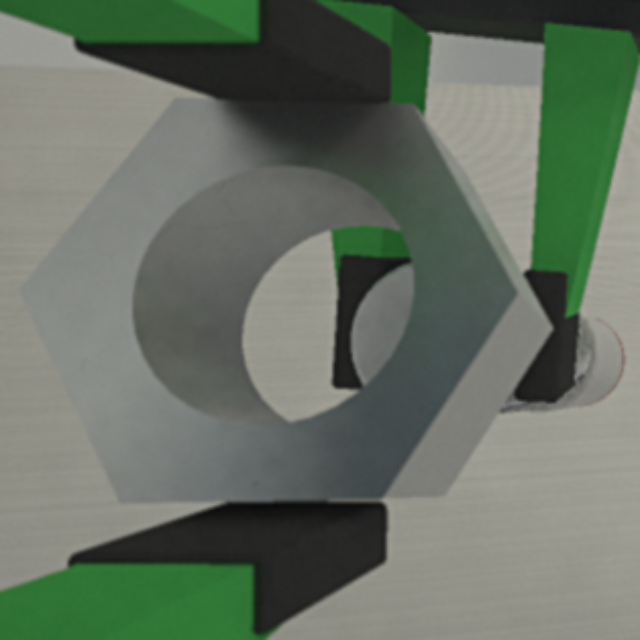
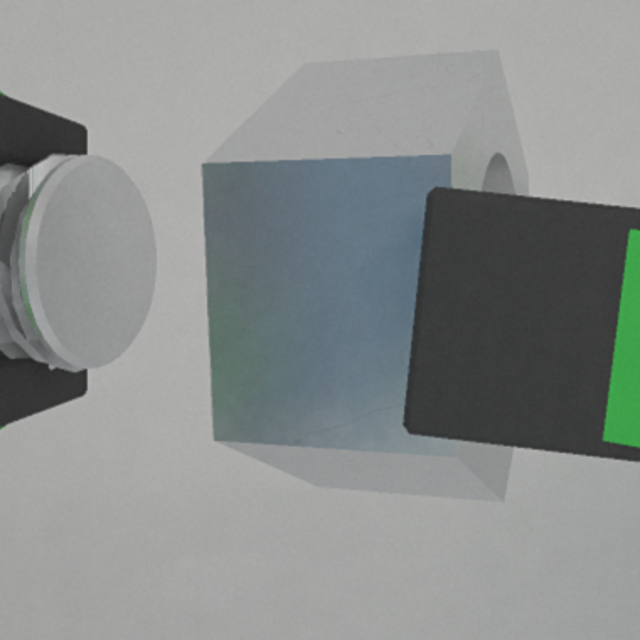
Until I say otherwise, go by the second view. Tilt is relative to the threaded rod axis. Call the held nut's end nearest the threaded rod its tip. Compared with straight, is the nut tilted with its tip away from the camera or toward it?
It's tilted with its tip away from the camera.
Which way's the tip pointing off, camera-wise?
Away from the camera.
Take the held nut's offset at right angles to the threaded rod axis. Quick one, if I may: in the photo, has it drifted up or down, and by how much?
Down, 1.9 mm
